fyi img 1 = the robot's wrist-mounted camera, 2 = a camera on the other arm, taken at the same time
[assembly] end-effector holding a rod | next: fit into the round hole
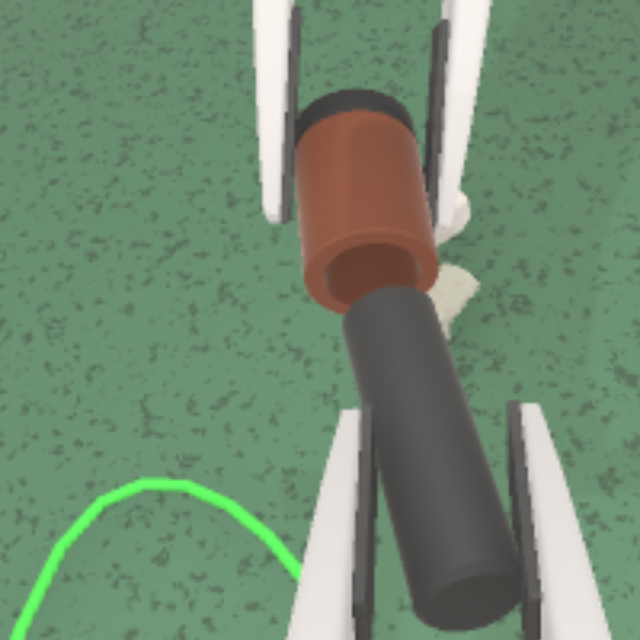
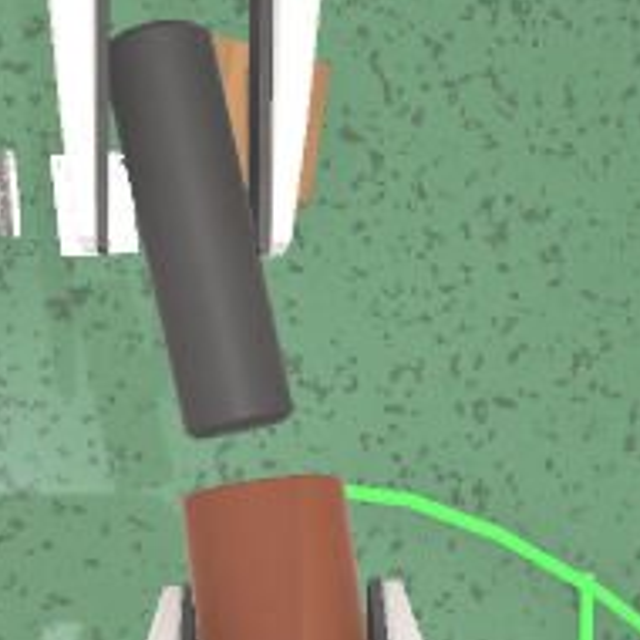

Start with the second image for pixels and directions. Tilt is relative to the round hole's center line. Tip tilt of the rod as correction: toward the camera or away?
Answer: As correction, the tip should be tilted 8° toward the camera.
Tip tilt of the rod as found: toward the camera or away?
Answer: As found, the tip is tilted 8° away from the camera.
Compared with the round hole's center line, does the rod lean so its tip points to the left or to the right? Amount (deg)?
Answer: Right, 5 degrees
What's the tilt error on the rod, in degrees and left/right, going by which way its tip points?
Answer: 5° right
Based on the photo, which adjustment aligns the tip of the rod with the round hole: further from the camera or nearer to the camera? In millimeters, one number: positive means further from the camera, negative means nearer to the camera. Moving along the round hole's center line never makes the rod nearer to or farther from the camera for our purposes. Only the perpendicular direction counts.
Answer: -0.2
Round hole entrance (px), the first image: (372, 276)
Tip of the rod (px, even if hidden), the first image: (388, 316)
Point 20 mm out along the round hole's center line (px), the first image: (385, 374)
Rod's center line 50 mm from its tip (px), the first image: (466, 578)
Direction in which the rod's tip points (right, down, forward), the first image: [-0.24, -0.69, 0.69]
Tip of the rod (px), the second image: (241, 430)
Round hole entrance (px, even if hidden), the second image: (262, 489)
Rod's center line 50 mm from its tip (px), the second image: (161, 68)
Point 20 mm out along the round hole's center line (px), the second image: (242, 345)
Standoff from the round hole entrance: 8.4 mm
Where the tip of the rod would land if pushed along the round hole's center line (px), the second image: (250, 491)
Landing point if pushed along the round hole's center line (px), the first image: (382, 276)
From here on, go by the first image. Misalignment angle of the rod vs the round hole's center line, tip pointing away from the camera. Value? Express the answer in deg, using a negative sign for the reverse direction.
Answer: 7
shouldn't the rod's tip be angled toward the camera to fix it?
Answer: yes
